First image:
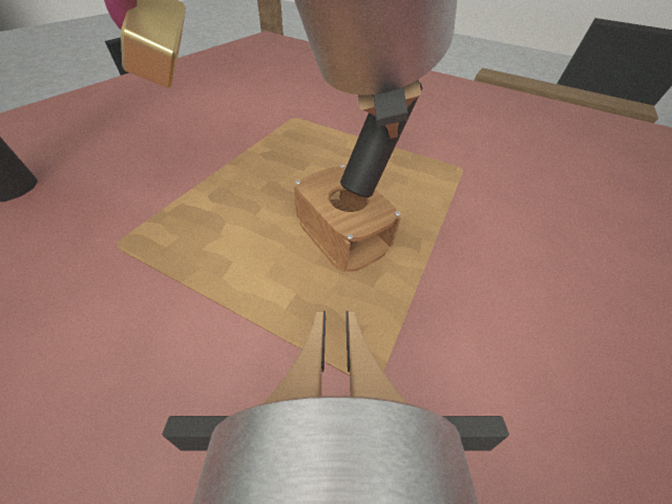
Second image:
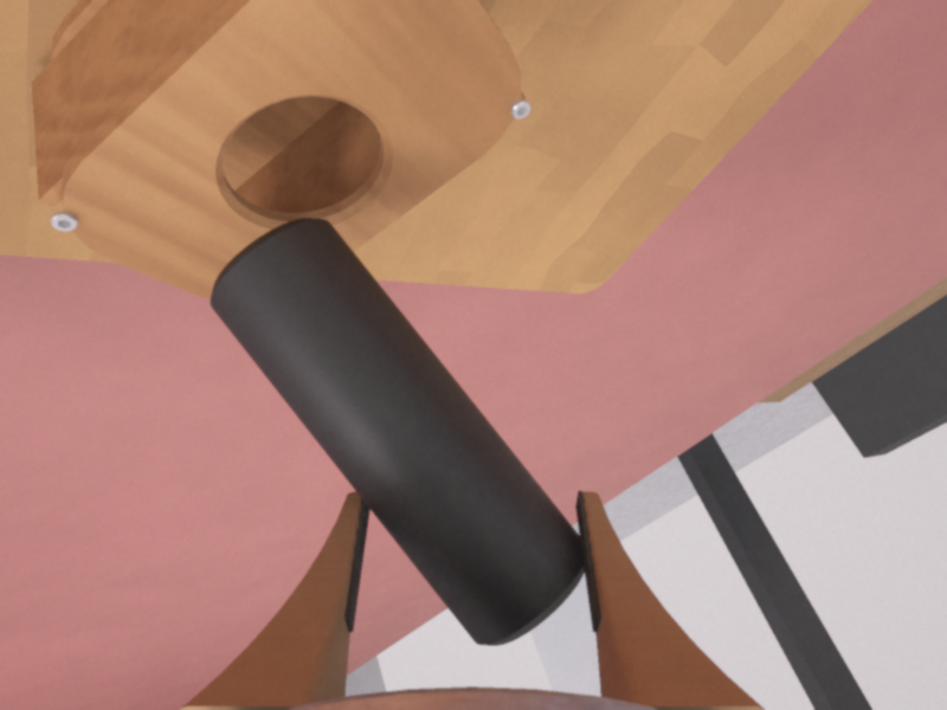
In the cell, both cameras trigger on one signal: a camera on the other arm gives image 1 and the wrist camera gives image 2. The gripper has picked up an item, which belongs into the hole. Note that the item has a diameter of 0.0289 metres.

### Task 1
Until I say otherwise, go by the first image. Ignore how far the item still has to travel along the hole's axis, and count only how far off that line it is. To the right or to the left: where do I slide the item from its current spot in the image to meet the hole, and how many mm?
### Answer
To the left, 4.6 mm

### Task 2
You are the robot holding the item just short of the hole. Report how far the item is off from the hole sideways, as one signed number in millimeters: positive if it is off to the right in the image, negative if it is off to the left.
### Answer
+4.6 mm

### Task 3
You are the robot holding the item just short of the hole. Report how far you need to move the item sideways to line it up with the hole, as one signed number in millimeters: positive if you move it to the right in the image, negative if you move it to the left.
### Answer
-4.6 mm

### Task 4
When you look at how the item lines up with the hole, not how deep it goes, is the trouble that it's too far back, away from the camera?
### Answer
No

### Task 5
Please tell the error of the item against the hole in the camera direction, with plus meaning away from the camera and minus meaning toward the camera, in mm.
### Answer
-12.7 mm

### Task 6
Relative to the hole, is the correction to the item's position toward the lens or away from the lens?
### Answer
Away from the lens

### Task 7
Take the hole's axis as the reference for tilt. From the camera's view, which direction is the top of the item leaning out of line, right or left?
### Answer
Right

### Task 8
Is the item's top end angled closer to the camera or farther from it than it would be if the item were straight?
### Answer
It's angled farther from the camera.

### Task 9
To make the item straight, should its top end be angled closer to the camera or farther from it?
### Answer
It should be angled closer to the camera.

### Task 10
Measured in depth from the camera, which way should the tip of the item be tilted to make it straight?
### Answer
Away from the camera
